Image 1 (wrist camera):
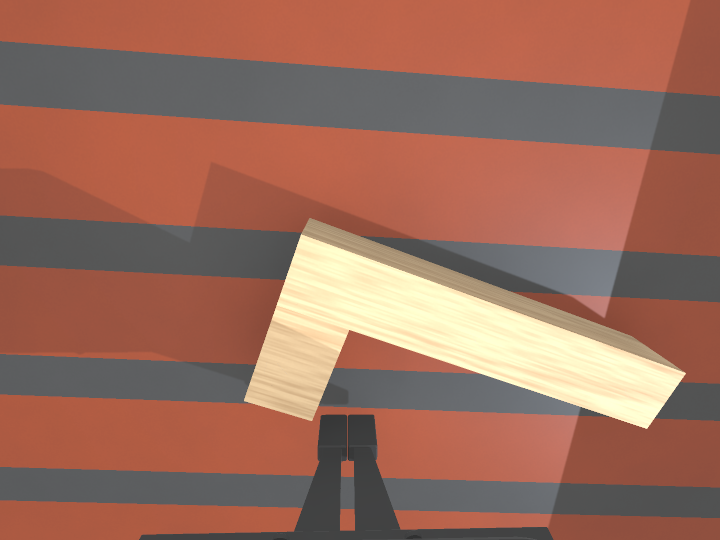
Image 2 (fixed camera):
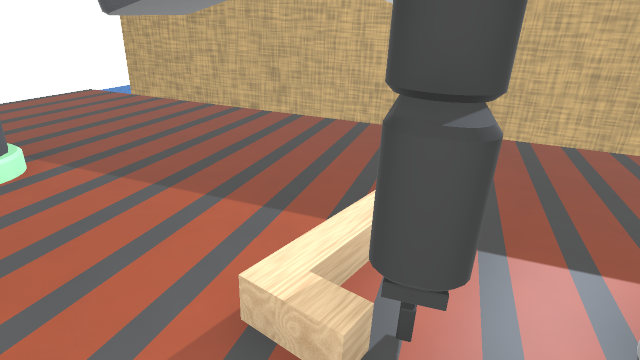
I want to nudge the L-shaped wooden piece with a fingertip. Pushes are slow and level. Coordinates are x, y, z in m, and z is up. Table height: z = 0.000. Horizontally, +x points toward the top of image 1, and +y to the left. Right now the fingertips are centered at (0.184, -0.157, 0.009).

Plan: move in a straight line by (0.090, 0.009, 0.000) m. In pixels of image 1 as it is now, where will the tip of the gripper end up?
(318, 202)

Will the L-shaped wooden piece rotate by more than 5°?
Yes.

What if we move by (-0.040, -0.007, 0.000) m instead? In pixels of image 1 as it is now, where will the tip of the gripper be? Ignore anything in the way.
(363, 496)
